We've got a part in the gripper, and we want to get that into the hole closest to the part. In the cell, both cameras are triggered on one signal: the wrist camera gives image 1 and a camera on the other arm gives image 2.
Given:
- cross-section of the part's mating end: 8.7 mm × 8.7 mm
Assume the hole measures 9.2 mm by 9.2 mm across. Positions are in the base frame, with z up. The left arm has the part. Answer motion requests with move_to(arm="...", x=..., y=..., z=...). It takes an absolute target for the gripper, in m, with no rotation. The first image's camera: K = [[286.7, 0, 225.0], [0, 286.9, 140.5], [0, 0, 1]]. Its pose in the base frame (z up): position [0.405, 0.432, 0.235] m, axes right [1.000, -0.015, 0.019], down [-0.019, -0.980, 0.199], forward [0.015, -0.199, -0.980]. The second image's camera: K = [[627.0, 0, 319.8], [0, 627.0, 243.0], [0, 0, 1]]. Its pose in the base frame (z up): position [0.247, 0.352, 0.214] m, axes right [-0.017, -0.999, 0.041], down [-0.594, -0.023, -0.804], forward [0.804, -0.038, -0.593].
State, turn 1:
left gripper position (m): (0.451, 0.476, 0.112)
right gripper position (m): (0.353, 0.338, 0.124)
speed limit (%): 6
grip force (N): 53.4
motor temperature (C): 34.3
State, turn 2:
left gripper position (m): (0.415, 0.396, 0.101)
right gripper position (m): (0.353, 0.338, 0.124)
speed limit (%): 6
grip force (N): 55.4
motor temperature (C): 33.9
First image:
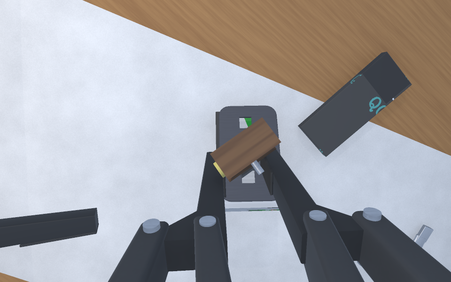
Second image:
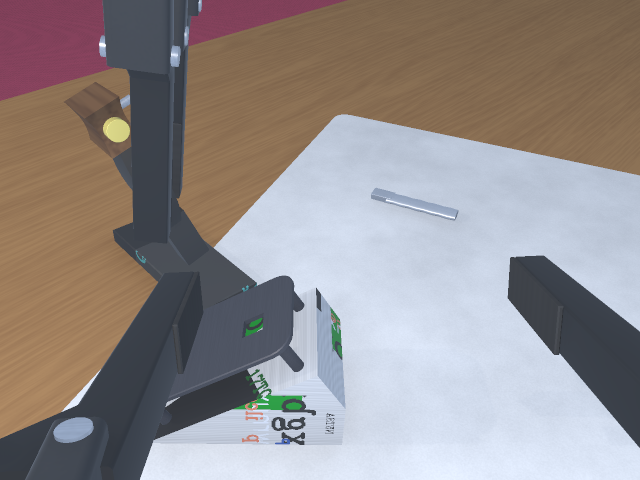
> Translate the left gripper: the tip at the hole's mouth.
move_to(arm="left", x=0.421, y=0.377, z=0.062)
